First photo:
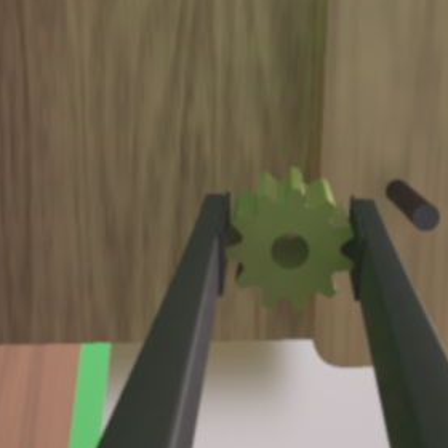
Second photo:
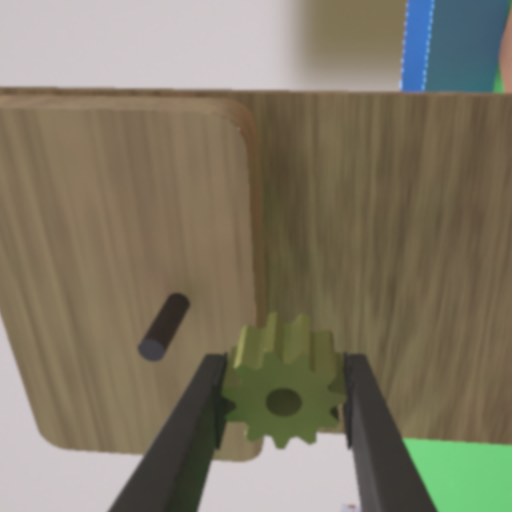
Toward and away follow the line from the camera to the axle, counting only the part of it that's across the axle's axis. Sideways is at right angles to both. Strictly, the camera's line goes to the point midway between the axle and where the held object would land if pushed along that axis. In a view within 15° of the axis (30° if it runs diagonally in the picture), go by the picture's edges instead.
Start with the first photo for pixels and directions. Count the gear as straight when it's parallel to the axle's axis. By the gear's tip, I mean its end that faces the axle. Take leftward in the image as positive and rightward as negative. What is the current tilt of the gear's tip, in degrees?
-5°
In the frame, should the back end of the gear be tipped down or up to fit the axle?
up
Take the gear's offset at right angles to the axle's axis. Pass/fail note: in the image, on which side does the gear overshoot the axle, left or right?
Left
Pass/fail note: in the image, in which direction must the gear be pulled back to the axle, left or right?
Right
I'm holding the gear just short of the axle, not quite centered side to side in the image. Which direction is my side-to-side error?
Leftward.
